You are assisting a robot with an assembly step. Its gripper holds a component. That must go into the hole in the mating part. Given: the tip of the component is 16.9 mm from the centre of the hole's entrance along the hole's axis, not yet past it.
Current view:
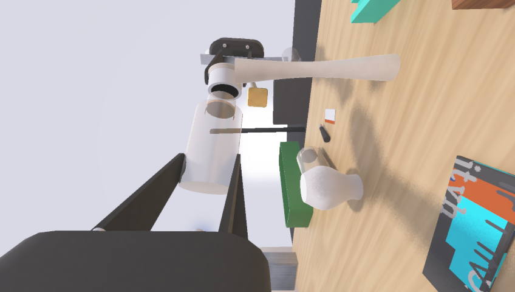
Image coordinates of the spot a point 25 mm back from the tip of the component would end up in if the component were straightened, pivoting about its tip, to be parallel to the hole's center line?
(220, 122)
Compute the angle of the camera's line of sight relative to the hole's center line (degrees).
58
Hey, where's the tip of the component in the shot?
(222, 100)
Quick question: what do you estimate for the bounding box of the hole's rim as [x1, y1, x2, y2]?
[211, 83, 238, 99]
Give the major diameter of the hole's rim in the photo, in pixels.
28
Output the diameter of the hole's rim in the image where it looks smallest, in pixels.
15
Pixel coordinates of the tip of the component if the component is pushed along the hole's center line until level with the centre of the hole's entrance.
(223, 85)
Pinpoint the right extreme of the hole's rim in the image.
(238, 93)
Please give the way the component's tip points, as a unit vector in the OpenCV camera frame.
[0.07, -0.91, 0.42]
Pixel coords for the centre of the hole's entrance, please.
(224, 92)
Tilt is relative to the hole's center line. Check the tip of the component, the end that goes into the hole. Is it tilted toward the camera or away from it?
Away from it
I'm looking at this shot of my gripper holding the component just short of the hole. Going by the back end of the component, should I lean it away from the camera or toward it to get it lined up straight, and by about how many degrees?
Away from the camera, 6°
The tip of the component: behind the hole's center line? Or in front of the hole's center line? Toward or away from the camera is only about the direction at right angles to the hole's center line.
In front
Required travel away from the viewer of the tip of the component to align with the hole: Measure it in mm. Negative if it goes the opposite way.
11.7
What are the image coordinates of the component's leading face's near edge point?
(222, 91)
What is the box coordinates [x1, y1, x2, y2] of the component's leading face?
[208, 91, 235, 107]
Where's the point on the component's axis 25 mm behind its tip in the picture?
(218, 121)
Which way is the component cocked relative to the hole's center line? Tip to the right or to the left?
Right
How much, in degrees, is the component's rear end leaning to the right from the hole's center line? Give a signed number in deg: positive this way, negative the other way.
-5
